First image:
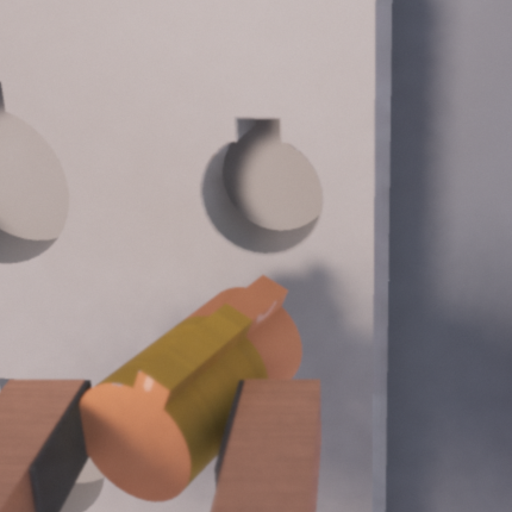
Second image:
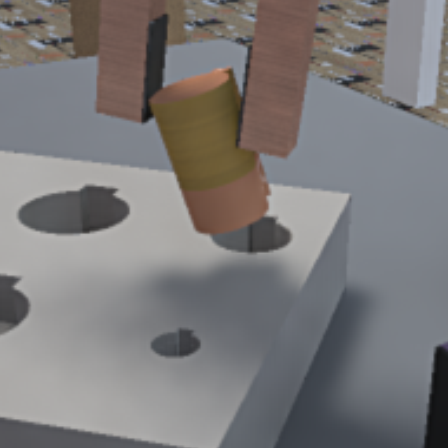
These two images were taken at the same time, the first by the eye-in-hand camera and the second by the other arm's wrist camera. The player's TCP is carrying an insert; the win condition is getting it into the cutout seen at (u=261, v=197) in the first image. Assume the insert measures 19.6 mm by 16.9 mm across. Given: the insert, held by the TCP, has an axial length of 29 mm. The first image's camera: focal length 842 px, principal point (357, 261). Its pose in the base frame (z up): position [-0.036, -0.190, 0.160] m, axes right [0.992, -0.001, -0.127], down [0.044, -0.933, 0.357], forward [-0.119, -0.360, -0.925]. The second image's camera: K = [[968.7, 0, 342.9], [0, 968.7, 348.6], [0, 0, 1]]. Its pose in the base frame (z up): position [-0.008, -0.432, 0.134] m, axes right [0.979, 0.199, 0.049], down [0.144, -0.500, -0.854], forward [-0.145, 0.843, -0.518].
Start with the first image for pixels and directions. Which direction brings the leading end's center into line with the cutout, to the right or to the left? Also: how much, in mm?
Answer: Left, 0.9 mm
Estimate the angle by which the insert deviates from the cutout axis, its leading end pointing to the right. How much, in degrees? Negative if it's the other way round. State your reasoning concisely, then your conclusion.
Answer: Leading end at (252, 338)
20 mm back along its center line: (173, 407)
If it were straight, that would be at (214, 407)
The difference has a component of 43.2 px to the left
At about 7.52 px/mm, that's 43.2 / 7.52 = 5.7 mm
Its back end leans asin(5.7 / 20) = 17° that way, so its leading end points to the right
Answer: 17
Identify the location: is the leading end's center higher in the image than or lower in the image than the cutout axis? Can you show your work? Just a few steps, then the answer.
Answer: Leading end at (252, 338), cutout at (261, 197)
Gap along the axis ≈ 12.6 mm
Pushed straight in, it lands at (270, 304)
Its miss has a component of 107.3 px toward the bottom of the picture
Scale that way ≈ 5.86 px/mm
Offset = 107.3 / 5.86 = 18.3 mm
Answer: Lower
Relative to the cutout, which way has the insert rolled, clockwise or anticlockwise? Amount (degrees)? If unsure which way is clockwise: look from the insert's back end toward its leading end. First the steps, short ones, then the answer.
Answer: Across its leading end, its midline runs from (207, 309) to (298, 368)
Matched to the cutout, that would run from (205, 328) to (301, 349)
So it's rolled about 25° clockwise
Answer: Clockwise, 25°
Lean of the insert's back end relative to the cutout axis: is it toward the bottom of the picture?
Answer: Yes
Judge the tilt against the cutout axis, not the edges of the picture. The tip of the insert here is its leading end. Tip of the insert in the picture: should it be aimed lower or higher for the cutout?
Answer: lower
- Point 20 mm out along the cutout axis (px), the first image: (226, 239)
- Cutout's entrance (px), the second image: (251, 234)
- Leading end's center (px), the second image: (231, 216)
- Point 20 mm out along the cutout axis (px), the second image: (251, 154)
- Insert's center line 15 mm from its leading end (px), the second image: (209, 150)
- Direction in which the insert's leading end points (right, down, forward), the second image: [0.24, 0.83, 0.50]
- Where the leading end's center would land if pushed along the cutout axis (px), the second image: (232, 268)
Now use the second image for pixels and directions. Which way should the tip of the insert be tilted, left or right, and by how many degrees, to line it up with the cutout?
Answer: Left, 17 degrees
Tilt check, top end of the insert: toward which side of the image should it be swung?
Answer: Right
